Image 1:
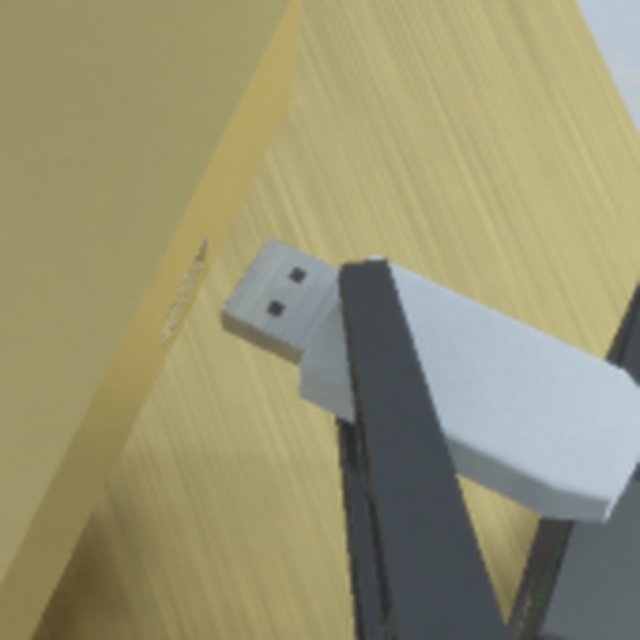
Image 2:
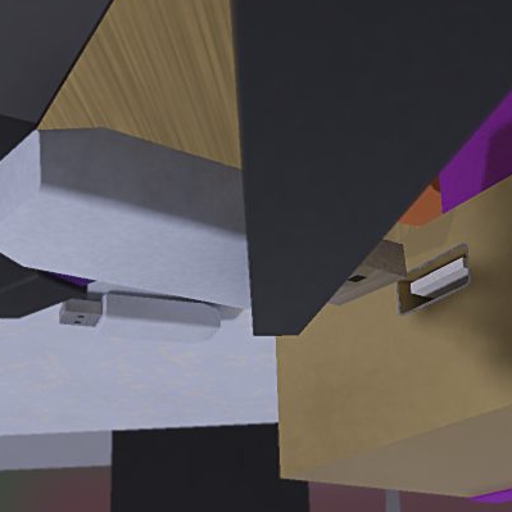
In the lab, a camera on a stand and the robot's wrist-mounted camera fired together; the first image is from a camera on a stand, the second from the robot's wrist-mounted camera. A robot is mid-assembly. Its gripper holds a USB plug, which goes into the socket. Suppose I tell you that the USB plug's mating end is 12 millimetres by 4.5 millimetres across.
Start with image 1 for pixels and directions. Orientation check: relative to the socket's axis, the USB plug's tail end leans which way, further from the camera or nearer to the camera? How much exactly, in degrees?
nearer, 7°
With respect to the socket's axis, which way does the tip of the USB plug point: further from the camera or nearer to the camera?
further
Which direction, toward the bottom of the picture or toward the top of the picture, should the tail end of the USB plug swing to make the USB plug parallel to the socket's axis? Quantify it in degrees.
up, 5°
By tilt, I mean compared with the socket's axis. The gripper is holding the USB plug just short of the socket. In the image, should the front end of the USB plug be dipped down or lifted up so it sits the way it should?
down
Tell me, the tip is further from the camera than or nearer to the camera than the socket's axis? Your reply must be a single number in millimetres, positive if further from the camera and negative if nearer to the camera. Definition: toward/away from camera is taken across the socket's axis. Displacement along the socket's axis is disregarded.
3
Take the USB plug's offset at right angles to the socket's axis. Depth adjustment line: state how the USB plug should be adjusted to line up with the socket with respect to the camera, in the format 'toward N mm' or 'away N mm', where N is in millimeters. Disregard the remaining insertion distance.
toward 3 mm
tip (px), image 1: [244, 282]
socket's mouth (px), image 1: [184, 291]
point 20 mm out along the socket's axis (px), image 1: [340, 350]
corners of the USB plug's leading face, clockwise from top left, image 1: [269, 235], [269, 256], [220, 329], [219, 309]
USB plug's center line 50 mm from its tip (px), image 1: [625, 463]
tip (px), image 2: [371, 276]
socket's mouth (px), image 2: [431, 281]
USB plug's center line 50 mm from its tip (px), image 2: [14, 188]
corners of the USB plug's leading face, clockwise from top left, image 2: [336, 274], [404, 243], [408, 277], [339, 306]
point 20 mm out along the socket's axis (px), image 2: [303, 249]
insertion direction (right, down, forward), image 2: [0.85, 0.14, 0.50]
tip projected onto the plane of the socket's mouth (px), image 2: [406, 284]
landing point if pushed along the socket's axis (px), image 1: [199, 265]
